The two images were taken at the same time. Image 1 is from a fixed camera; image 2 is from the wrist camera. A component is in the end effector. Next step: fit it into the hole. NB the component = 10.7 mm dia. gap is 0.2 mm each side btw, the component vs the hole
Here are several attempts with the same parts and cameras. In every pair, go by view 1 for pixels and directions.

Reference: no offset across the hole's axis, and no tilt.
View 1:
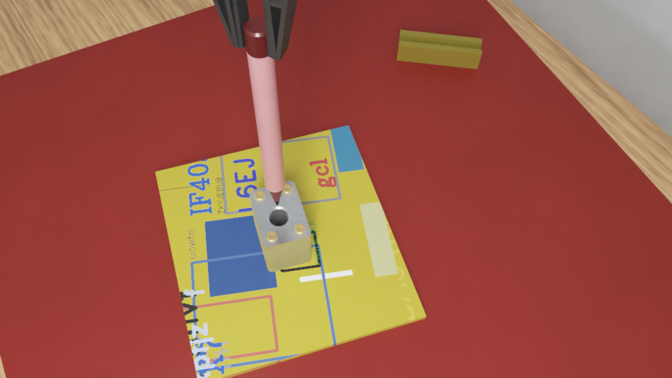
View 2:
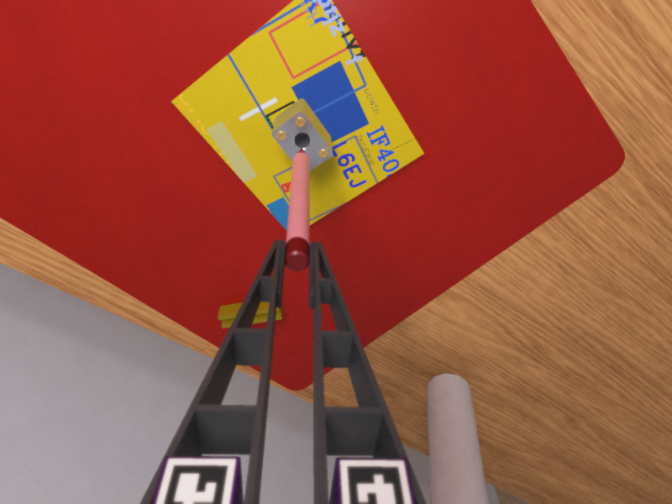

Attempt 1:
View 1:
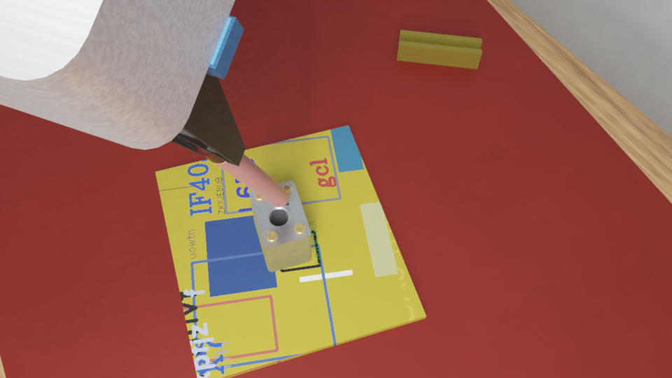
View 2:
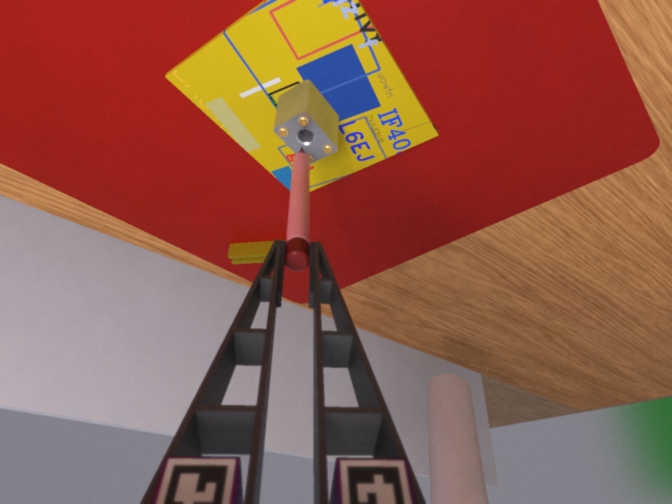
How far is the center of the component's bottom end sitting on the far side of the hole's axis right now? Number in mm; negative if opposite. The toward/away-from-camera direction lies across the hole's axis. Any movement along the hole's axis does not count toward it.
+6.7

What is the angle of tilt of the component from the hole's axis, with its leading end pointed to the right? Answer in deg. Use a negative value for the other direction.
+12

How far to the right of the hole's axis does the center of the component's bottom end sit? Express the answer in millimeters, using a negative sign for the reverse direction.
+6.0
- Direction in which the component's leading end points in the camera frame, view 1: [0.16, 0.19, 0.97]

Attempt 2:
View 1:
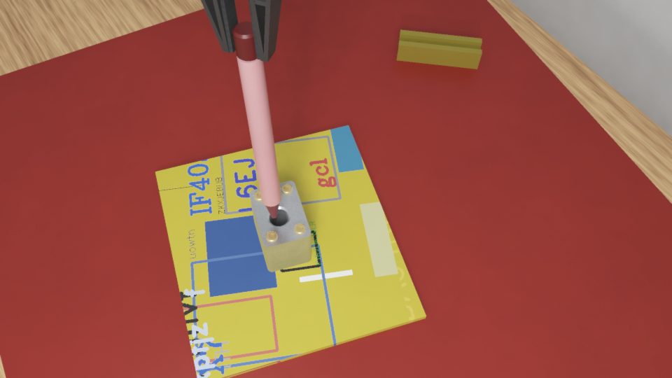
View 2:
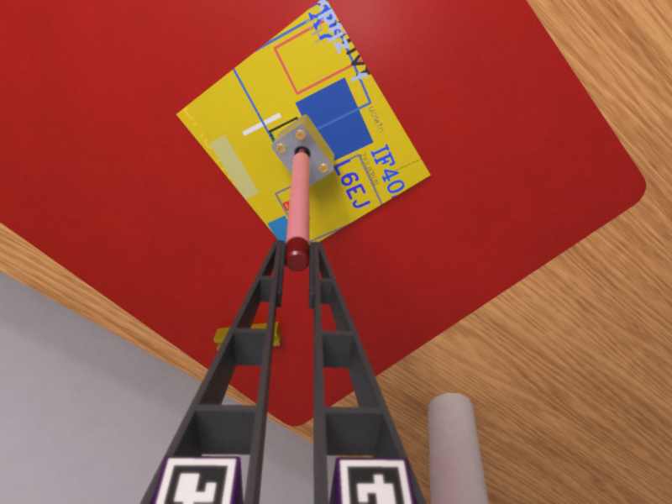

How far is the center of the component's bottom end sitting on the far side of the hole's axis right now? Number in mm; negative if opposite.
-4.7

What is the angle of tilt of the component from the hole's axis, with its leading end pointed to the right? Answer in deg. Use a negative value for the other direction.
+1

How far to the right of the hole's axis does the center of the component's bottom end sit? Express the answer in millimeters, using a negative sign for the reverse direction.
-2.4
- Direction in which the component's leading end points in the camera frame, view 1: [0.02, 0.62, 0.79]

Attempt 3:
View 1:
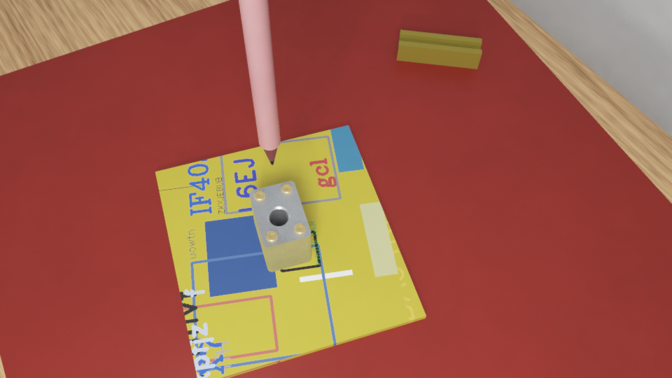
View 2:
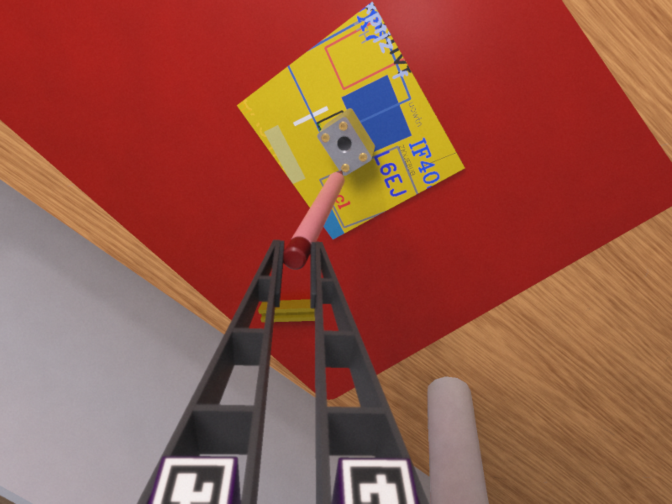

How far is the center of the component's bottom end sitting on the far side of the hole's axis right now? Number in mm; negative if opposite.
+8.7

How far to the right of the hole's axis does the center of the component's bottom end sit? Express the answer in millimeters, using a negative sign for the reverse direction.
-0.3
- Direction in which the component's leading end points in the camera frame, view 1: [-0.02, 0.49, 0.87]

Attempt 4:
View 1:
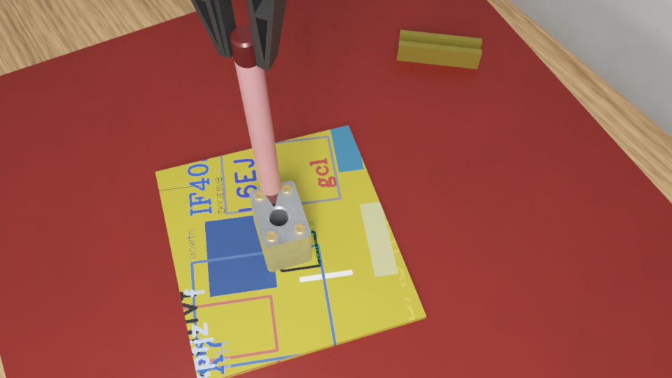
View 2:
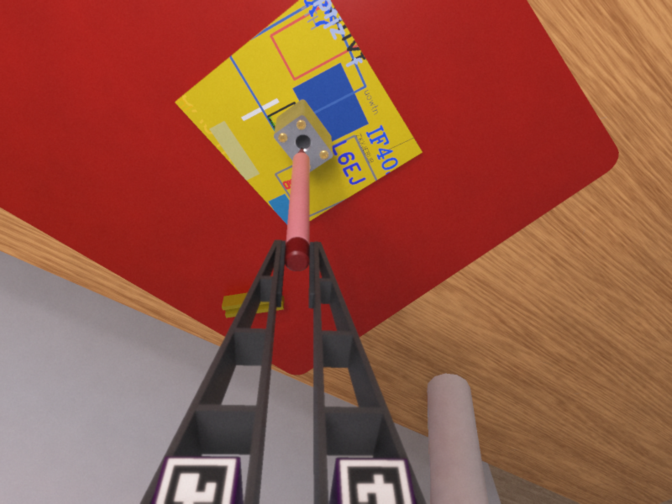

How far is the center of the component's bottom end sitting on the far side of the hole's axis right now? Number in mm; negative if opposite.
-4.9

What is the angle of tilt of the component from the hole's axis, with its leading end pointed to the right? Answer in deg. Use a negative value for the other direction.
+1

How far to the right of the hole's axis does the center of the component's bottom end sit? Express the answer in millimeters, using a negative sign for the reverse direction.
-1.8
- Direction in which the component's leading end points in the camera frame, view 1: [0.00, 0.48, 0.88]

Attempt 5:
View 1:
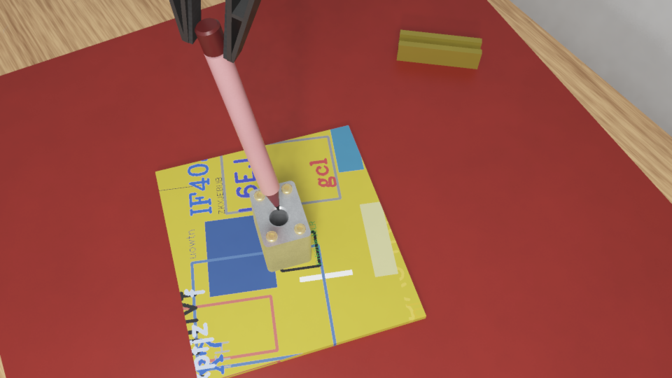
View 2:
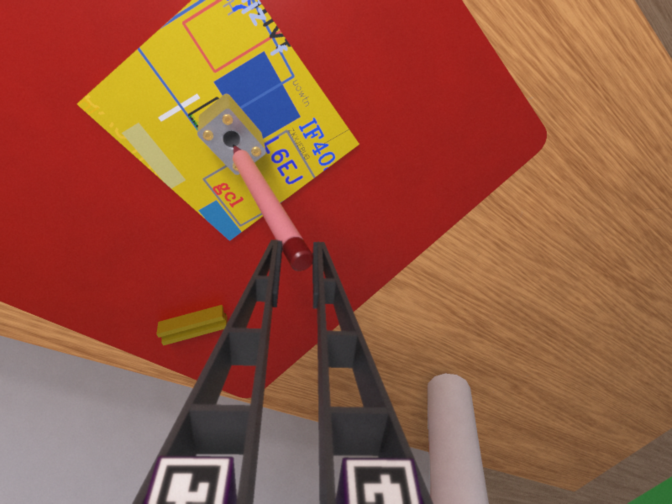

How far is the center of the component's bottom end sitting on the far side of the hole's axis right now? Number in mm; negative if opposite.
+2.7

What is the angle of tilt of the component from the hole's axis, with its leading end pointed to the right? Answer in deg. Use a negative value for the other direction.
+9

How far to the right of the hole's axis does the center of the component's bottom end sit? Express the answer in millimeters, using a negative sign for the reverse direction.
+0.4
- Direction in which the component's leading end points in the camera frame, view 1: [0.15, 0.58, 0.80]
